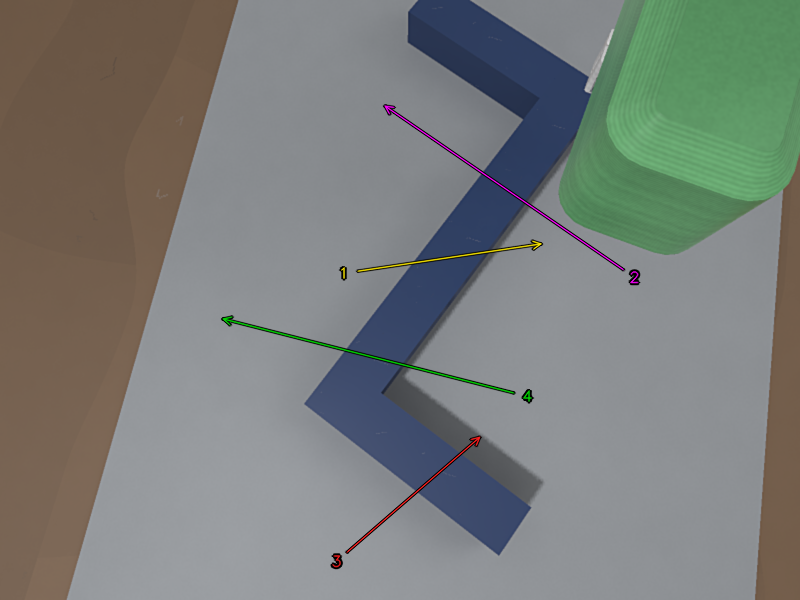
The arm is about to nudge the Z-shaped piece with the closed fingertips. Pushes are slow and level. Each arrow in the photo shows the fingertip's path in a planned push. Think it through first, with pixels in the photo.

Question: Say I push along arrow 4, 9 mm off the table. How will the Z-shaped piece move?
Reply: Center of mass: (461, 245)
Path: (513, 392) to (223, 318)
Looking along the push, its line passes 46 mm left of the center of mass.
Pushing on the left turns it clockwise.
Answer: It slides, and turns clockwise by about 35° (seen from above).
